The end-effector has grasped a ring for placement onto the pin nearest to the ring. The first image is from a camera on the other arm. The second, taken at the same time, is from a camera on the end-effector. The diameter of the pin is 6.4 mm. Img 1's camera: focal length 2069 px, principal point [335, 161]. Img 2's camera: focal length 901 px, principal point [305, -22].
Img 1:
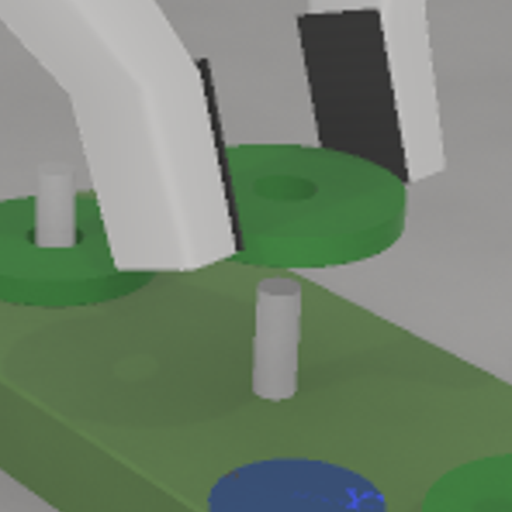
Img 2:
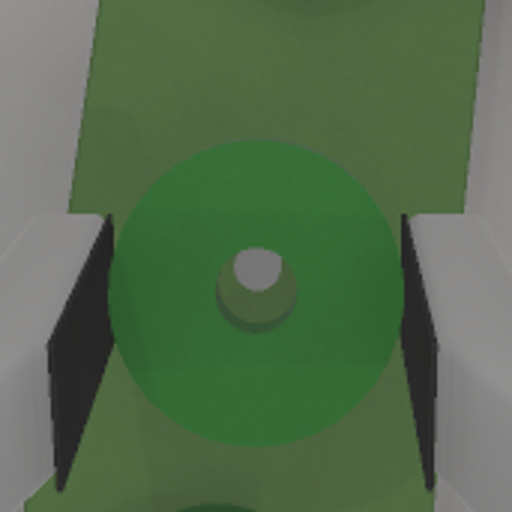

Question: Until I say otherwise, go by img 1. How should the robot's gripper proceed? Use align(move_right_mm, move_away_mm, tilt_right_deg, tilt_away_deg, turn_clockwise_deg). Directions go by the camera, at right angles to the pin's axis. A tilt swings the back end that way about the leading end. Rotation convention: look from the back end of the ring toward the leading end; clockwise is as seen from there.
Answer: align(0.1, 0.7, 0, 0, 0)
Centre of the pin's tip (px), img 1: [279, 286]
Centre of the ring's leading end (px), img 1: [282, 218]
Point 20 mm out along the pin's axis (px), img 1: [287, 158]
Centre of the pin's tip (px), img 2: [257, 266]
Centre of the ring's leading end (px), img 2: [258, 281]
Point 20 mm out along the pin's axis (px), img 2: [248, 303]
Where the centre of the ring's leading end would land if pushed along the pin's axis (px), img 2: [262, 263]
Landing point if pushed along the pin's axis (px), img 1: [278, 288]
